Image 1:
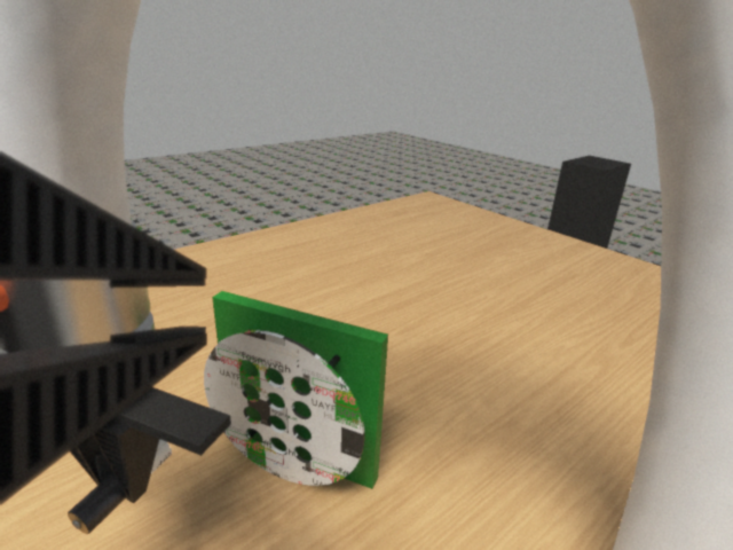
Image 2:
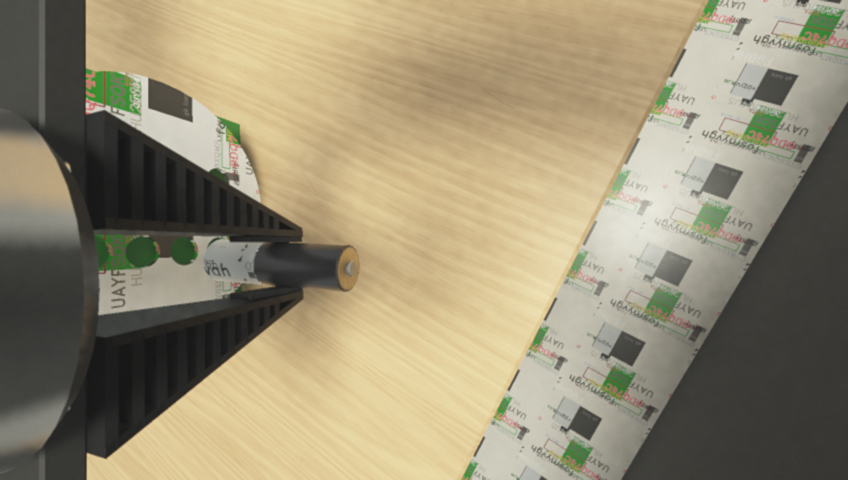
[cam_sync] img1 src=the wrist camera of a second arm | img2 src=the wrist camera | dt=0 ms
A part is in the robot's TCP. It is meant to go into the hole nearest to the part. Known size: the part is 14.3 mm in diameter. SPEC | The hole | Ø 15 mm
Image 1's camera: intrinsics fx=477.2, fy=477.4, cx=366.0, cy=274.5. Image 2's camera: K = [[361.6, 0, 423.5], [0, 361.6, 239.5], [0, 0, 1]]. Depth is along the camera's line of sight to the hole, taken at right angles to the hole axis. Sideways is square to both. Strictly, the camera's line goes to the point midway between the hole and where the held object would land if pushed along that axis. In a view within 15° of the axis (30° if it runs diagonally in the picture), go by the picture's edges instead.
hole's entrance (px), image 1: (248, 369)

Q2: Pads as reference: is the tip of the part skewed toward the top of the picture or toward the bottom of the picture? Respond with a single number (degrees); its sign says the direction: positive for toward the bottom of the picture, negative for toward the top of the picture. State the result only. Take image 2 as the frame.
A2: -3
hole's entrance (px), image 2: (91, 253)
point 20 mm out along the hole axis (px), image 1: (229, 387)
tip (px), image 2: (220, 260)

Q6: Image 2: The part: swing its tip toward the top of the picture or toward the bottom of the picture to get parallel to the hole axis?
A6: down
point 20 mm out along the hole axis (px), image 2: (121, 252)
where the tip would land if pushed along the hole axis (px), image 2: (92, 260)
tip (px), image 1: (162, 445)
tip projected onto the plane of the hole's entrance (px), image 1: (244, 368)

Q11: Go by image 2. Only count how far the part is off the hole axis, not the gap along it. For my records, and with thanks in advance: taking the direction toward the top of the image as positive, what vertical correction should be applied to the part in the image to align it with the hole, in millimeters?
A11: +2.9 mm

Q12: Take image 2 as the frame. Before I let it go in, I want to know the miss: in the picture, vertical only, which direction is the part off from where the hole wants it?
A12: Down
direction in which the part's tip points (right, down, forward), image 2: [-0.95, -0.03, 0.30]
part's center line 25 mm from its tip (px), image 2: (280, 263)
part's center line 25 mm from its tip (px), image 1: (123, 481)

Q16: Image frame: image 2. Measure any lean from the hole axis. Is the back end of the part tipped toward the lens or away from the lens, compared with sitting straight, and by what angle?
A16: Away from the lens, 4°

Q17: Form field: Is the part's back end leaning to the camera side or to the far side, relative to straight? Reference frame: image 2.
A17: The back end leans 4° to the far side.
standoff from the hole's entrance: 74.5 mm

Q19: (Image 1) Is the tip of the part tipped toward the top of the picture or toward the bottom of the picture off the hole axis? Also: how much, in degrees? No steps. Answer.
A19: 0 degrees
